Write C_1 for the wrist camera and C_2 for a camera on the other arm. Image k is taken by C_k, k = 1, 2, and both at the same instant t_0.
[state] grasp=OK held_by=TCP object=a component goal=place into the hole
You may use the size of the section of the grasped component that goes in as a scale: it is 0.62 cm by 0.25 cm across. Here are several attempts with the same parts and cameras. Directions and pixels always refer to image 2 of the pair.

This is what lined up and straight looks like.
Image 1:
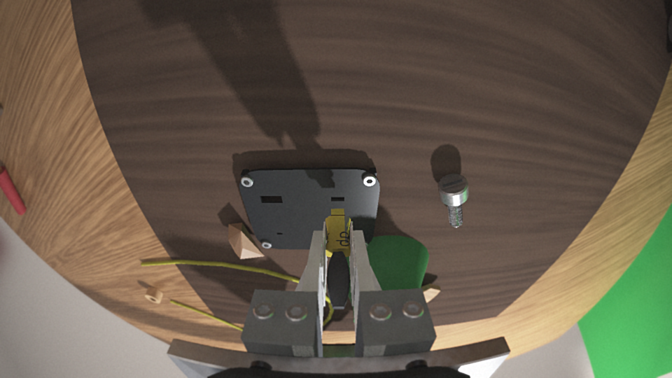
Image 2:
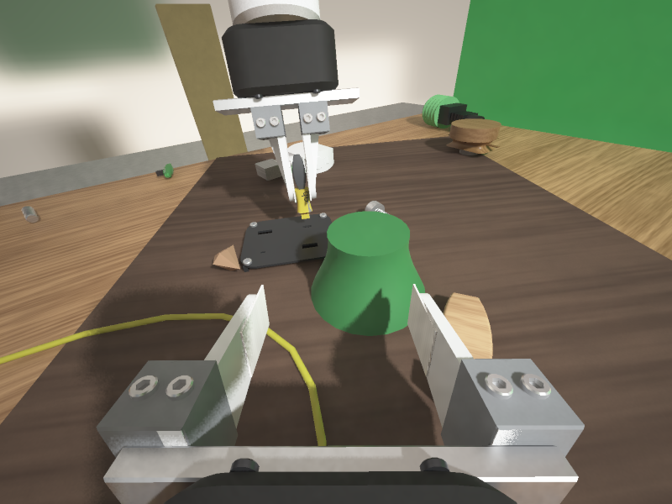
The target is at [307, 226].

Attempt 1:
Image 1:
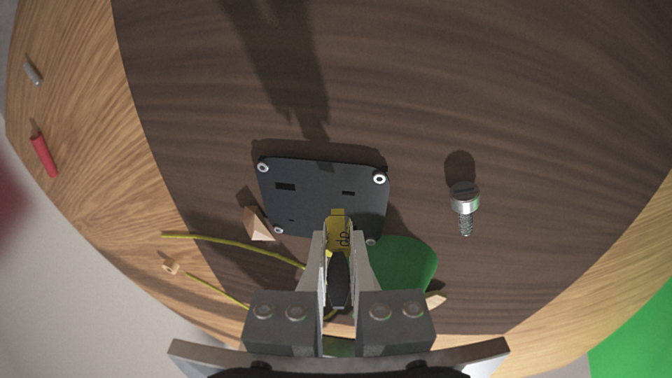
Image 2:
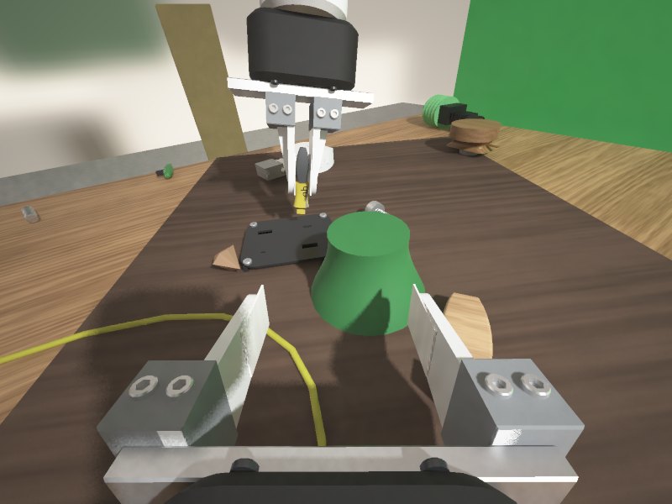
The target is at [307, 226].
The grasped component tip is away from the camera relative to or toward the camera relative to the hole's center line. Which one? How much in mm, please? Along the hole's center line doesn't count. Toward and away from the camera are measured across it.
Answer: Toward, 0.1 mm

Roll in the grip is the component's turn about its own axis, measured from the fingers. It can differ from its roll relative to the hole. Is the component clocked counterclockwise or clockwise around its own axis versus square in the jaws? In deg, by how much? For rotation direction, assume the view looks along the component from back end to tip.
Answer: 0°

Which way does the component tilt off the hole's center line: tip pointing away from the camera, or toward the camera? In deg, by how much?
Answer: Toward, 1°

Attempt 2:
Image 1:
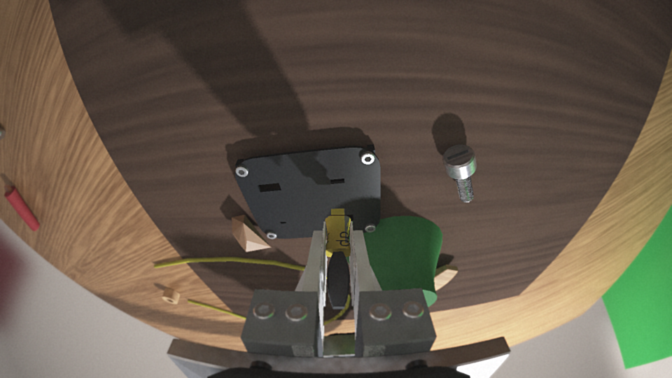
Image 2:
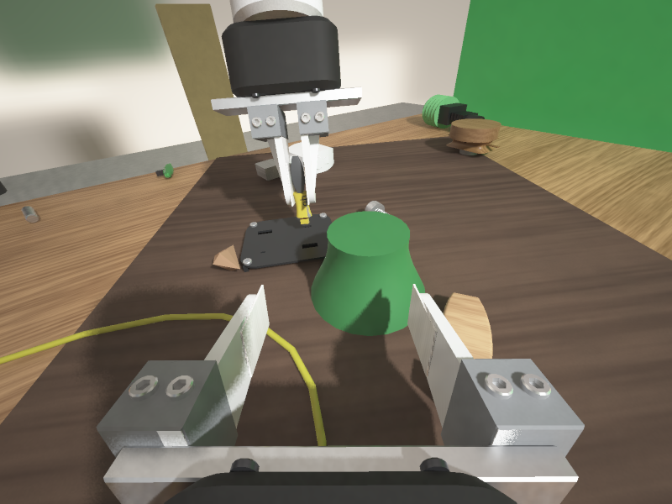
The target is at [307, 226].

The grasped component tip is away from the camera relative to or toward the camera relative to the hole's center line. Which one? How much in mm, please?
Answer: Toward, 10.0 mm

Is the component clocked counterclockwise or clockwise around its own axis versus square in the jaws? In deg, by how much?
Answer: 0°

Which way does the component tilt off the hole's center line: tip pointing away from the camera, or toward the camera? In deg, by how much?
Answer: Toward, 3°

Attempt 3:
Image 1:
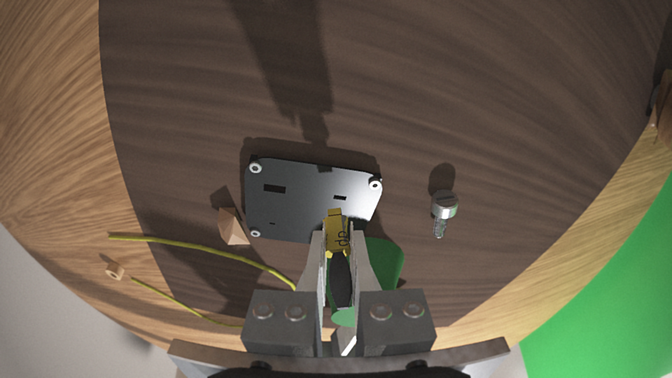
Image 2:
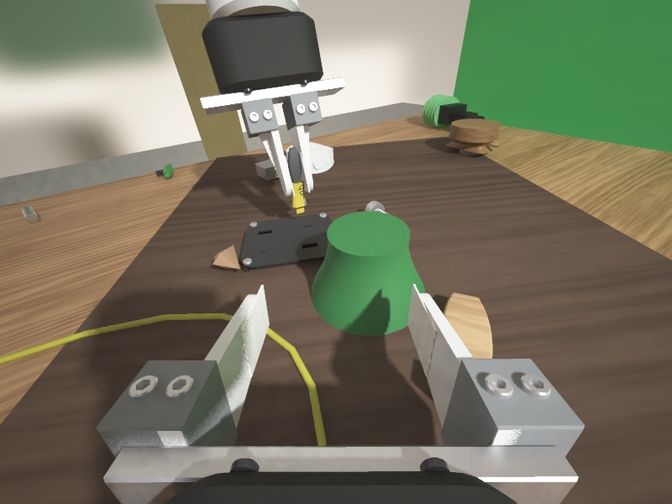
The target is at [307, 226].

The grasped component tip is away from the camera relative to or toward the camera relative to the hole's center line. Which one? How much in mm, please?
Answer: Away, 2.7 mm

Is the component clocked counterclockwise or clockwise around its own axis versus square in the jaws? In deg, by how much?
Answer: Counterclockwise, 6°

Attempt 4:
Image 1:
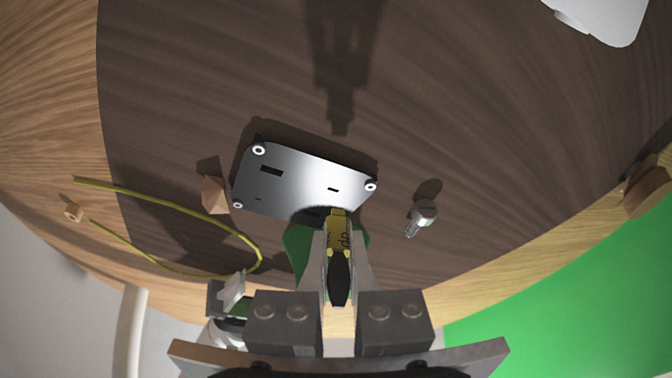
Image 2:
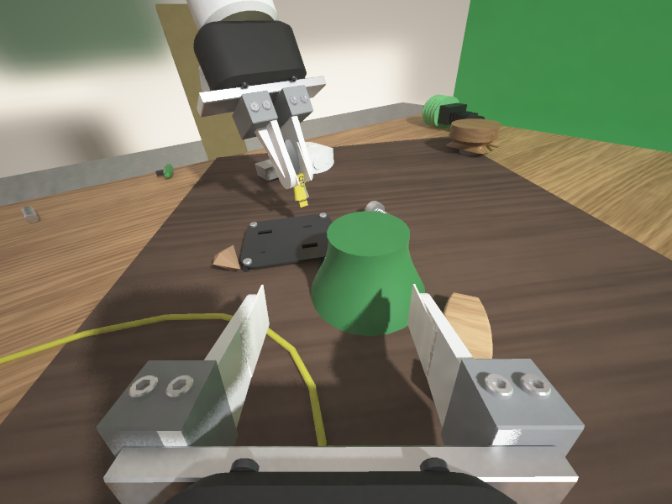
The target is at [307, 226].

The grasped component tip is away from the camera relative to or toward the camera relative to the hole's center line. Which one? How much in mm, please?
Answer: Away, 5.0 mm

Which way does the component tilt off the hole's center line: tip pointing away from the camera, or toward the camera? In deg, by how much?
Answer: Toward, 10°

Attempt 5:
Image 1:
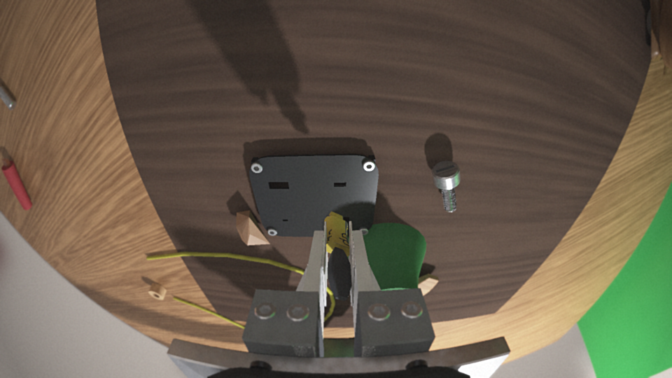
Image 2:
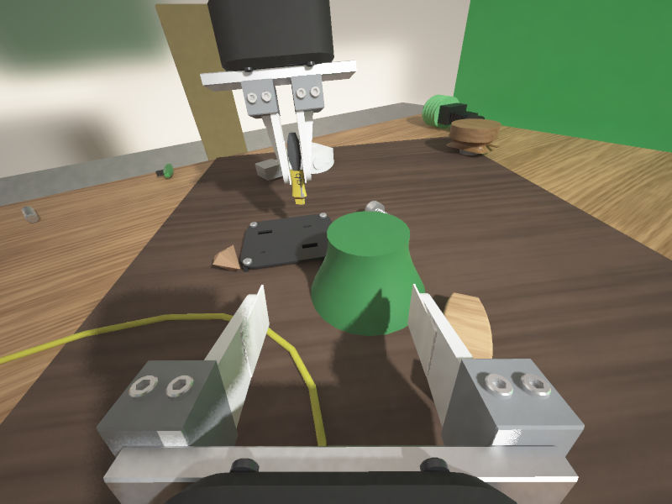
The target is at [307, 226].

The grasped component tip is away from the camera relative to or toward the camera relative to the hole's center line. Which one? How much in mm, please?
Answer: Toward, 2.0 mm

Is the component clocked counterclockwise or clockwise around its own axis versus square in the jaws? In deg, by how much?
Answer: Clockwise, 30°

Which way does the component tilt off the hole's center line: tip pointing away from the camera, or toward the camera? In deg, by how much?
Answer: Toward, 9°
